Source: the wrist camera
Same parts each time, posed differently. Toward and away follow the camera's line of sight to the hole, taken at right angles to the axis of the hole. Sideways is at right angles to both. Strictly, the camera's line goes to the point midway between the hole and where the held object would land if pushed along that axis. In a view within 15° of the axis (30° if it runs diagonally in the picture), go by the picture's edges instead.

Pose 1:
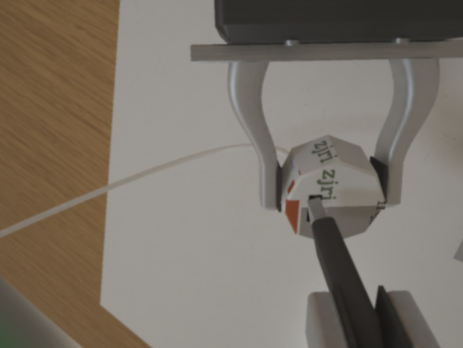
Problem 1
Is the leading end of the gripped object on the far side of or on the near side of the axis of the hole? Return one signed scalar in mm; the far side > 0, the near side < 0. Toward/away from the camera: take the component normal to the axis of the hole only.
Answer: -4

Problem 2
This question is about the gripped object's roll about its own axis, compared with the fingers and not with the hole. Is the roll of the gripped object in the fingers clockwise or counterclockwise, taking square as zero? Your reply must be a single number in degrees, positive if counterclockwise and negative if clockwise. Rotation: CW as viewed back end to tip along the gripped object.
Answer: 13

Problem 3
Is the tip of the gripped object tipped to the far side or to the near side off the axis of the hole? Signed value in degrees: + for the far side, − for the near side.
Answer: -1
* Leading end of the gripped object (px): (315, 211)
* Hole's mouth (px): (314, 208)
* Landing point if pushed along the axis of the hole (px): (311, 199)

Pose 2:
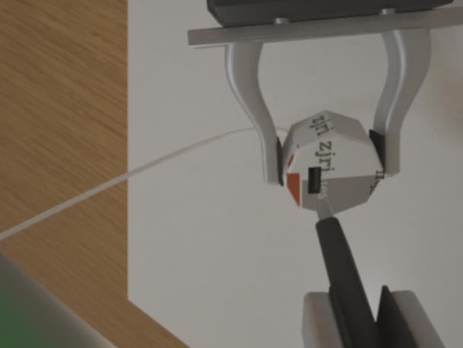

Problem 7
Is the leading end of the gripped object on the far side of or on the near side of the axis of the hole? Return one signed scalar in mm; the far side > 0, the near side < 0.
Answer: 2

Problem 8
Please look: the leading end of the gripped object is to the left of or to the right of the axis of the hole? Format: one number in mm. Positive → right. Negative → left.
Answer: 1

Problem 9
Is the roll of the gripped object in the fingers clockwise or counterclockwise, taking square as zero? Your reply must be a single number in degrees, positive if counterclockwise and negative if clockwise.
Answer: 23

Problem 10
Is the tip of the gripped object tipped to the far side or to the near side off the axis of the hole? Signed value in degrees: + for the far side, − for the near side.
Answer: 0
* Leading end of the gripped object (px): (325, 211)
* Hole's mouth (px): (314, 180)
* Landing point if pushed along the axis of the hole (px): (316, 183)

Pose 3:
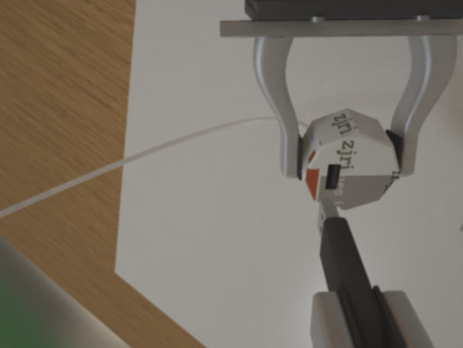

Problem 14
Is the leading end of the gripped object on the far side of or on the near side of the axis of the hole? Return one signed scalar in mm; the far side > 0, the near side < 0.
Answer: -3

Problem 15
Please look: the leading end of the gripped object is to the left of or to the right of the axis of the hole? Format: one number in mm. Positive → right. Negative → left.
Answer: -6

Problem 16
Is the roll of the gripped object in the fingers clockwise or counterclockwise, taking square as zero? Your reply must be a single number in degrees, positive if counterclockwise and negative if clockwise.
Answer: 0

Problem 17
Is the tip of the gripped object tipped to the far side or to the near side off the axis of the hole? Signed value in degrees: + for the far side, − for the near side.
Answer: 3
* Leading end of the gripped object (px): (325, 212)
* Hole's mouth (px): (332, 177)
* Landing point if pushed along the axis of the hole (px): (315, 175)

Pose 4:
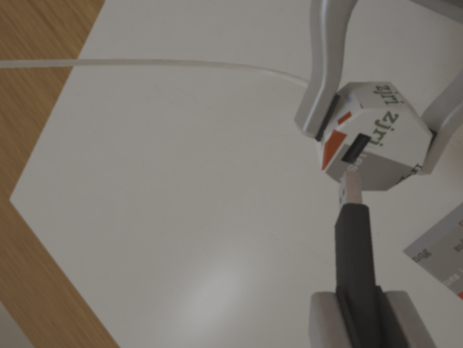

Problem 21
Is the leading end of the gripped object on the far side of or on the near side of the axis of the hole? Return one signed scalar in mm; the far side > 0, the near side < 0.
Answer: 0

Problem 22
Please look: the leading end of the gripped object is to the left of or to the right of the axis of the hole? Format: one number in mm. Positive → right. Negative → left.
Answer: -5

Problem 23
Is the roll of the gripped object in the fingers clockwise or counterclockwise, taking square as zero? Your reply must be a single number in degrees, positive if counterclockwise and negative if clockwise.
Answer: 2

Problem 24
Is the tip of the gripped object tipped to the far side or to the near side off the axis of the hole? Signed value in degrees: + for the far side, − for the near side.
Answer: -15
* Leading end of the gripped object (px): (348, 181)
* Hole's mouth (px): (356, 149)
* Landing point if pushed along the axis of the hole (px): (340, 155)

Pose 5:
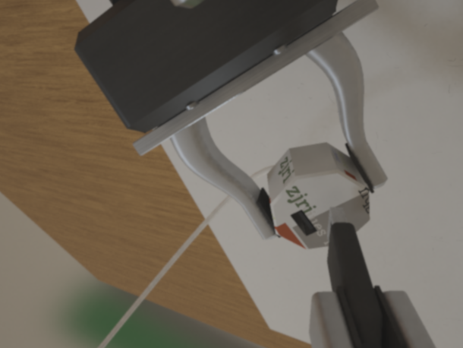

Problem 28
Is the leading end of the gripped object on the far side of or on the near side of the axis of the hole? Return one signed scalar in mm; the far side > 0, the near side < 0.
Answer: -3

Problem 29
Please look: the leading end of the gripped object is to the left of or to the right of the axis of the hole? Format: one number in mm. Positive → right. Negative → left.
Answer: 11

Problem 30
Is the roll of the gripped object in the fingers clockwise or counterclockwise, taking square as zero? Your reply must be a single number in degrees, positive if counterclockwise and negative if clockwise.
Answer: 0

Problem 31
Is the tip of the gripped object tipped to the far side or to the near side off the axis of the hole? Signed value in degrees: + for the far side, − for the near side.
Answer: 7
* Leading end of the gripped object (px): (334, 221)
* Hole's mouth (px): (304, 223)
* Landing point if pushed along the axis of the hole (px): (330, 209)

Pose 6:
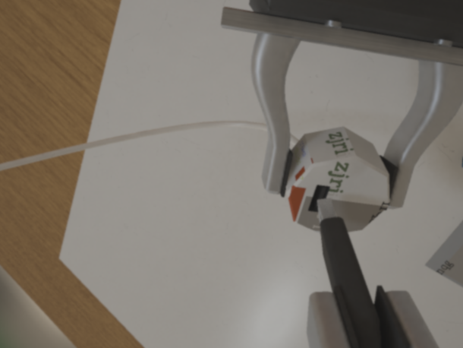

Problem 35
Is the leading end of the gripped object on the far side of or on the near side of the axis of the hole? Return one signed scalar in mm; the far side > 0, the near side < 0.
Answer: 1

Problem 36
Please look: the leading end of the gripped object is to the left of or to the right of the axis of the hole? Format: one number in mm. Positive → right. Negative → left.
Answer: 1

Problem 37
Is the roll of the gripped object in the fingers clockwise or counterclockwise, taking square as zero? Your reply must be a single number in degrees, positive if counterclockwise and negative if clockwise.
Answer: 10

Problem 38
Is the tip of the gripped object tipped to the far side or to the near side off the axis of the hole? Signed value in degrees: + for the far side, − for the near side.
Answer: 3
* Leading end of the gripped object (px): (325, 212)
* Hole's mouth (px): (318, 198)
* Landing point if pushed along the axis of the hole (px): (322, 200)

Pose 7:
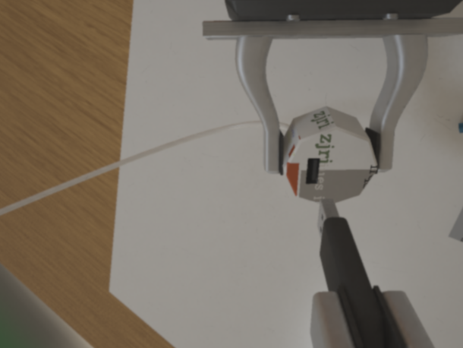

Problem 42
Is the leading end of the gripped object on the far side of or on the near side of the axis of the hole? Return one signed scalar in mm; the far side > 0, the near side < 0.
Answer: 0

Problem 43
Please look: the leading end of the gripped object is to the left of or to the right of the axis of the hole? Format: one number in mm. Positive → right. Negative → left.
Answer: 0

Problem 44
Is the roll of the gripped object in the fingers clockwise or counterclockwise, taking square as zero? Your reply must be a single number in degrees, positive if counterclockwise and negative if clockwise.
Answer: 0

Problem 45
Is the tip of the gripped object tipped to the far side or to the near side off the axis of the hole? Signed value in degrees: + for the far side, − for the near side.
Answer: 0
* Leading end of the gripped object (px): (325, 212)
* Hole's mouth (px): (312, 171)
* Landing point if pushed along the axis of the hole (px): (312, 171)

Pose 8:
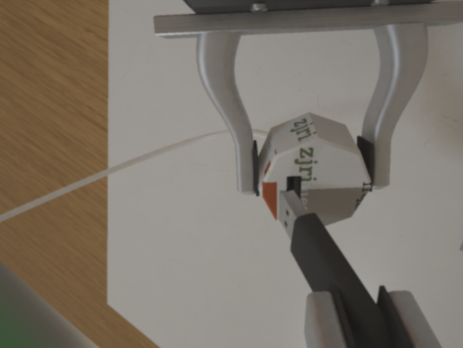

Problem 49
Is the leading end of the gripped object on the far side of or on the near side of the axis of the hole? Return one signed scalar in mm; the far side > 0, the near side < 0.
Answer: 1

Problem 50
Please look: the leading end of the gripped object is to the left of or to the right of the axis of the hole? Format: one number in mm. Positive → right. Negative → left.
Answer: -3

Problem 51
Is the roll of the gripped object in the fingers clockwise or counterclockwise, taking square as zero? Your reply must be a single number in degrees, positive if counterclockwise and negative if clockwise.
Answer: -2

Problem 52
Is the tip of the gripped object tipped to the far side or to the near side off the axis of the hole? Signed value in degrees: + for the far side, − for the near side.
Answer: -13
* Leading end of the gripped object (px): (285, 203)
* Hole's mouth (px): (293, 191)
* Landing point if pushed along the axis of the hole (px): (284, 196)
